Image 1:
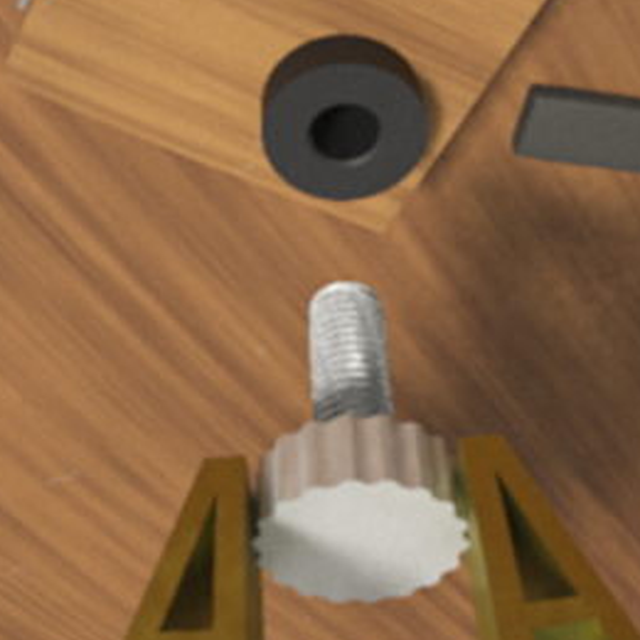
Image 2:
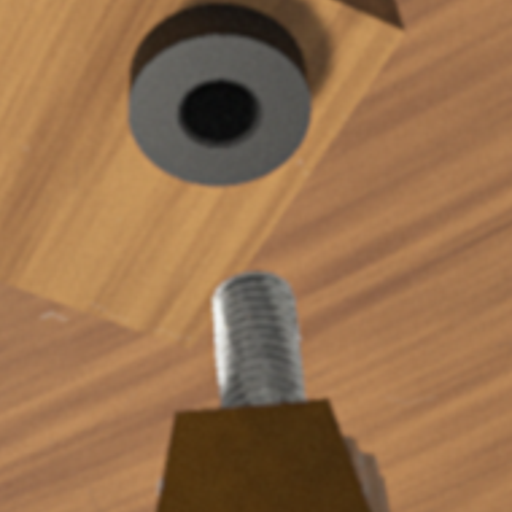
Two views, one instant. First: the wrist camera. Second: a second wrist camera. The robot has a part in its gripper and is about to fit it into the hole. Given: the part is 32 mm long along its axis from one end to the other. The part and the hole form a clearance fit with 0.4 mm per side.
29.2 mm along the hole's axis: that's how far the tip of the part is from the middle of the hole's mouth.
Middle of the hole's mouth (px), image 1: [345, 135]
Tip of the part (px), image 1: [346, 307]
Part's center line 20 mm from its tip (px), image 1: [354, 447]
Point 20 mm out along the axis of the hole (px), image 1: [355, 235]
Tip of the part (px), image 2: [254, 297]
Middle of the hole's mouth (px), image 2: [219, 114]
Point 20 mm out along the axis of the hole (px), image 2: [225, 225]
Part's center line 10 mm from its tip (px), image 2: [260, 371]
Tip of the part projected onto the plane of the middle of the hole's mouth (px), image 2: [240, 125]
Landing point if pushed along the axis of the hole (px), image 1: [332, 151]
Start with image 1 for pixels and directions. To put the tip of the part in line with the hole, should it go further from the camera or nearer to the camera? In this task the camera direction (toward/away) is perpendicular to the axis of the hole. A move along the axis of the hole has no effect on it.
Nearer
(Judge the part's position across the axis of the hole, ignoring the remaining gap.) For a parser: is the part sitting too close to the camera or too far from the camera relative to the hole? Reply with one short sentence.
It is too far from the camera.
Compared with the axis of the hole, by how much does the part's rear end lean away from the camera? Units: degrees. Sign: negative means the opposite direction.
0
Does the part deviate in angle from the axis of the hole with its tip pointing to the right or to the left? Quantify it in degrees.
1° right
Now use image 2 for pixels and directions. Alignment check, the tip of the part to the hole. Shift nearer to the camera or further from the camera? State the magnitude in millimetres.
1.7 mm nearer
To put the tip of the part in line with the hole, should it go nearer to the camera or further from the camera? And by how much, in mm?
1.7 mm nearer
